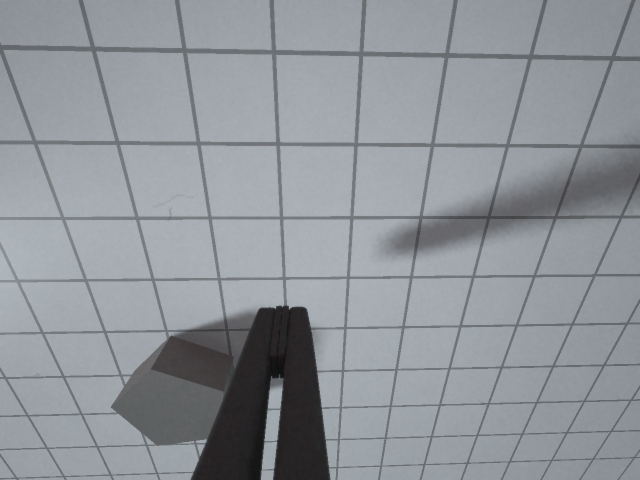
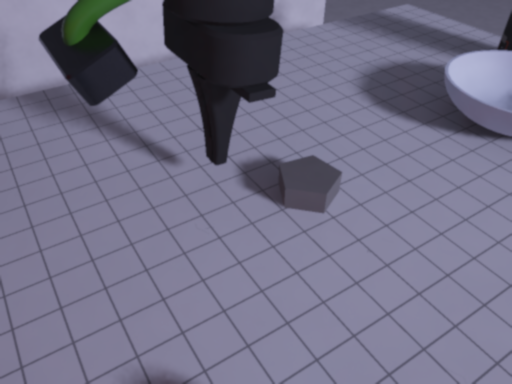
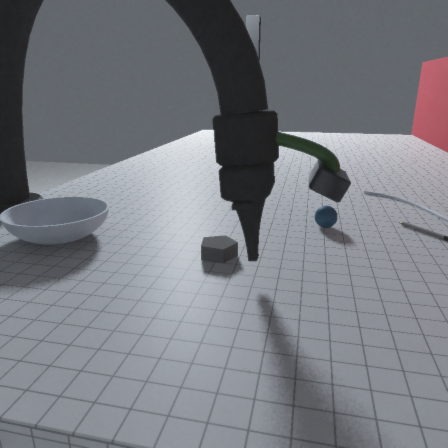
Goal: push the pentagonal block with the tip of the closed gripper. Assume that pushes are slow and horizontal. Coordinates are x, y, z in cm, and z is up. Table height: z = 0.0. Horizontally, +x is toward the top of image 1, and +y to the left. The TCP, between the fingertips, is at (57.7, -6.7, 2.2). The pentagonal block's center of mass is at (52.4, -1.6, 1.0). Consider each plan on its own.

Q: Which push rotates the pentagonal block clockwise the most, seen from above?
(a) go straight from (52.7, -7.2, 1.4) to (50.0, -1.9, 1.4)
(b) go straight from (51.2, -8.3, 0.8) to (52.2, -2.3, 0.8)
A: (a)
